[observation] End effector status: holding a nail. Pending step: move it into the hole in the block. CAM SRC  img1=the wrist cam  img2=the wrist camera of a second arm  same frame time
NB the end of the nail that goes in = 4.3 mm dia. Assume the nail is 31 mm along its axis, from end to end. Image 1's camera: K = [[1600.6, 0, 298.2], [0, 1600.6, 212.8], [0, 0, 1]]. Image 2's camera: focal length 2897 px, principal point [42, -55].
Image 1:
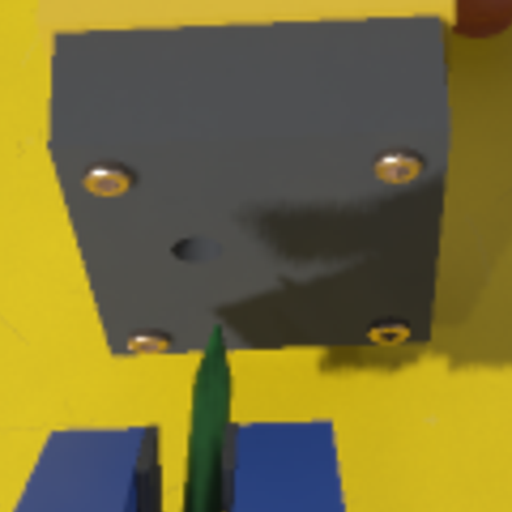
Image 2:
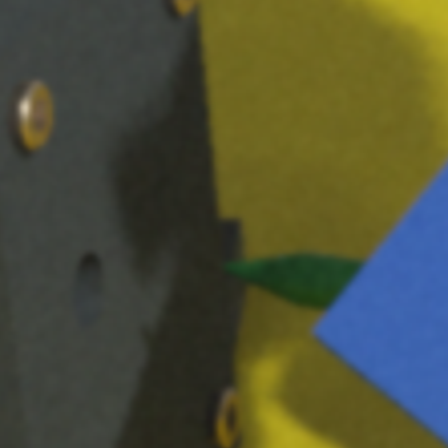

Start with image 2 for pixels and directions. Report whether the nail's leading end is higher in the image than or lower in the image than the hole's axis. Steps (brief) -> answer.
Tip at [225, 267], hole at [88, 290]
Gap along the axis ≈ 10.8 mm
Pushed straight in, it lands at [97, 258]
Its miss has a component of 32.8 px up in the image
Scale that way ≈ 12.81 px/mm
Offset = 32.8 / 12.81 = 2.6 mm
So: higher

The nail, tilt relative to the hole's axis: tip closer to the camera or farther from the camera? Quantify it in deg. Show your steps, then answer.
Tip at [225, 267]
10 mm back along its center line: [345, 285]
If it were straight, that would be at [349, 276]
The difference has a component of 2.7 px closer to the camera
At about 4.14 px/mm, that's 2.7 / 4.14 = 0.7 mm
Its rear end leans asin(0.7 / 10) = 4° that way, so its tip points farther from the camera
So: 4° farther

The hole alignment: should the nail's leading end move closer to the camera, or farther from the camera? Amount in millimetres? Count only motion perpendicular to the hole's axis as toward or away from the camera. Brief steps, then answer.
Image 2: tip at [225, 267], hole at [88, 290]
Image 1: tip at [217, 326], hole at [197, 250]
Let g be the gap along the axis, d the offset away from image 2's camera, and s the offset downward in image 2
s ≈ -2.6 mm
In image 2 it looks 10.4 mm out along the axis: 0.92 g + 0.39 d = 10.4
In image 1 it looks 2.2 mm across the axis (right is positive): 0.93 d - 0.35 s = 2.2
Solving: g = 10.7 mm, d = 1.4 mm
So: 1.4 mm closer

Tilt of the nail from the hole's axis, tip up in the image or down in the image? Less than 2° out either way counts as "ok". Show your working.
Tip at [225, 267]
10 mm back along its center line: [345, 285]
If it were straight, that would be at [349, 276]
The difference has a component of 9.6 px down in the image
At about 13.28 px/mm, that's 9.6 / 13.28 = 0.7 mm
Its rear end leans asin(0.7 / 10) = 4° that way, so its tip points up in the image
So: up
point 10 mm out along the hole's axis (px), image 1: [197, 327]
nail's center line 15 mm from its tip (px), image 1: [207, 453]
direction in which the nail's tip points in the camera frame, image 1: [0.05, -0.88, 0.47]
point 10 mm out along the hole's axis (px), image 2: [207, 299]
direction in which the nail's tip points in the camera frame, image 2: [-0.87, -0.08, 0.48]
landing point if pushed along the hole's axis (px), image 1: [216, 241]

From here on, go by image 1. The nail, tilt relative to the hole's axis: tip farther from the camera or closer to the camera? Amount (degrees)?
3° closer

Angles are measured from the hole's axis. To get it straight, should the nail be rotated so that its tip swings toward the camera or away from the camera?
Away from the camera
